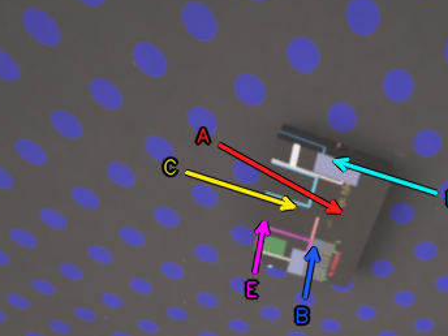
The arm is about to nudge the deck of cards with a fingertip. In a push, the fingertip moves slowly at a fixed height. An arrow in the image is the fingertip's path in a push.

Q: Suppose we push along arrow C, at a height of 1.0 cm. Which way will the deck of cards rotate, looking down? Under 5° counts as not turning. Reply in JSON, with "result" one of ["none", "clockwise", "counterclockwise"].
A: {"result": "none"}
